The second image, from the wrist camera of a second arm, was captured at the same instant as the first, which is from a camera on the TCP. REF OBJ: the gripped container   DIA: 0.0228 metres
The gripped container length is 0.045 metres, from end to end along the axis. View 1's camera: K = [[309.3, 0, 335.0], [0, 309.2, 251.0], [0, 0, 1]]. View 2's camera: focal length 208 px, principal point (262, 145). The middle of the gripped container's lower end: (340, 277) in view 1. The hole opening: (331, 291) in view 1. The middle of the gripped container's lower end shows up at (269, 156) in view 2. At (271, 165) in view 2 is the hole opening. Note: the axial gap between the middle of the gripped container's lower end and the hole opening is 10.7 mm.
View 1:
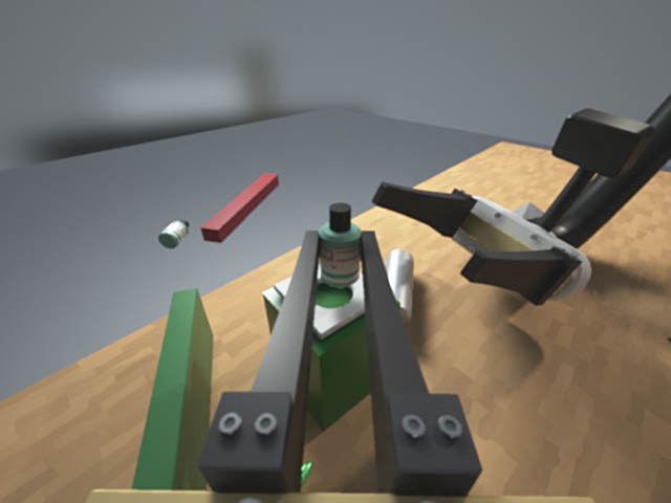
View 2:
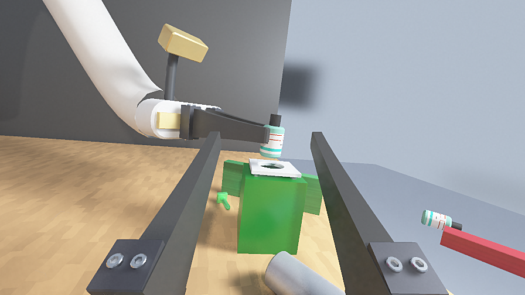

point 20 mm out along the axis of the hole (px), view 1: (330, 264)
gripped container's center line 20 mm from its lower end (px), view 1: (340, 248)
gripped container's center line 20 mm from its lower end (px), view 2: (272, 137)
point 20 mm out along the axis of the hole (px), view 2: (273, 147)
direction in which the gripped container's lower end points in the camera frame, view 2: [-0.15, 0.97, 0.17]
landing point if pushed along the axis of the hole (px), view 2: (268, 165)
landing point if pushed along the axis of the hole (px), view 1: (339, 291)

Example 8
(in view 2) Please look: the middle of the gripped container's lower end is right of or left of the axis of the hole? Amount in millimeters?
2.7 mm left

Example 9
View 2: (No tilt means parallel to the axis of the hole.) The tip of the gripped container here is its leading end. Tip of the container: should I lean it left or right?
Right.

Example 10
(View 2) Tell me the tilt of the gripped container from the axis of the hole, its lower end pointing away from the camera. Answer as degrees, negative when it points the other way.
+1

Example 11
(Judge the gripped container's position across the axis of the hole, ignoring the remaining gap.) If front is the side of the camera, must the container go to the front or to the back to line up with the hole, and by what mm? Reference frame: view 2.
To the back, 4.7 mm.

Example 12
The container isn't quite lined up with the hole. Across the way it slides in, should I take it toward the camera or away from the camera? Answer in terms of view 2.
away

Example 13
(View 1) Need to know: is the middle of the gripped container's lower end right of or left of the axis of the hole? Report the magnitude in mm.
5.4 mm right

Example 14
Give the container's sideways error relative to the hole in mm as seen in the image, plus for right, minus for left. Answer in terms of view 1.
+5.4 mm
